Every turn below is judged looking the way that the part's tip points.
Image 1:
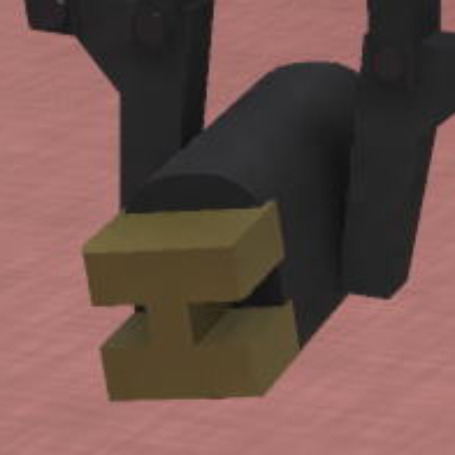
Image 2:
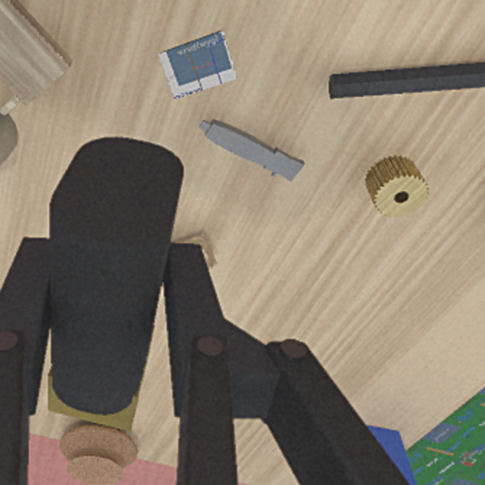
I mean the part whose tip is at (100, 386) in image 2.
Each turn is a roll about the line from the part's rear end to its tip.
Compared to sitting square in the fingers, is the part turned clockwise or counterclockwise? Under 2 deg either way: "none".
Clockwise
